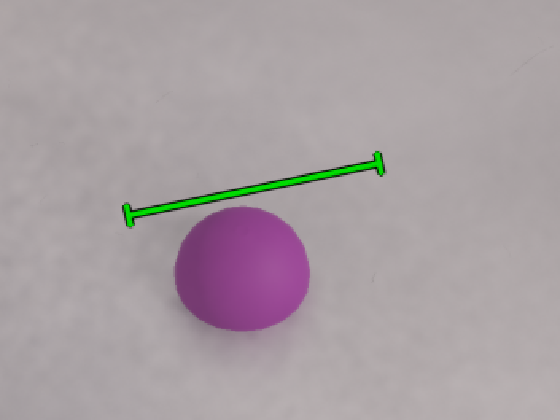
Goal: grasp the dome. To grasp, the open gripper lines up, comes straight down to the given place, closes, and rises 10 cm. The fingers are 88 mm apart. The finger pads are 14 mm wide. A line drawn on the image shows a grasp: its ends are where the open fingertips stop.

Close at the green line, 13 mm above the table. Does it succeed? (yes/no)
no
